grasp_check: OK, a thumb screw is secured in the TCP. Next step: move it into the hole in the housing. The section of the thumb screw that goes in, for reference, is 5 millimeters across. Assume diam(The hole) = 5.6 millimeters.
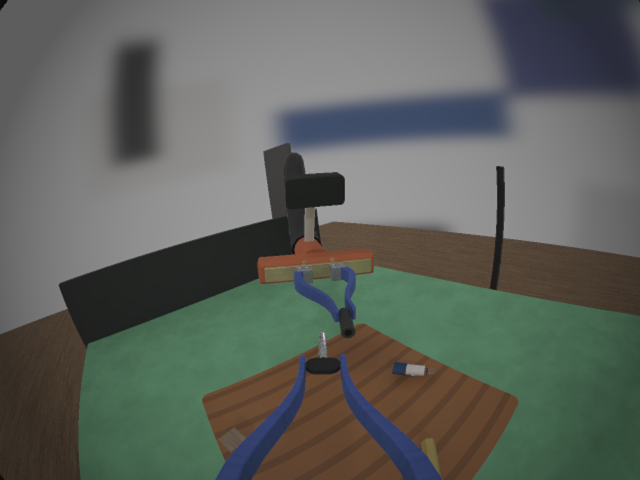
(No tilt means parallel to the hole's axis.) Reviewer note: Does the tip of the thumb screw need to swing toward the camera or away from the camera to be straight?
The tip needs to swing 7° toward the camera.

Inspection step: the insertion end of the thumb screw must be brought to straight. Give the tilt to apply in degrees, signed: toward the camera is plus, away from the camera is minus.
7°

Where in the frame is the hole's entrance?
(348, 332)

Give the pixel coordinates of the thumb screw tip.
(322, 334)

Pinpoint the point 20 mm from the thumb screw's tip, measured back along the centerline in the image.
(322, 349)

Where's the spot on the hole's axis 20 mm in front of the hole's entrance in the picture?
(351, 349)

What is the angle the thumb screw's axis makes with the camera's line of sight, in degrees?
26 deg

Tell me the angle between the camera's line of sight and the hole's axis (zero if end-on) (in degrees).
33 deg

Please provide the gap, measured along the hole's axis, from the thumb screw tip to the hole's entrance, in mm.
0.4 mm

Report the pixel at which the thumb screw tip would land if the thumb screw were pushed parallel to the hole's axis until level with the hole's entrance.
(322, 334)
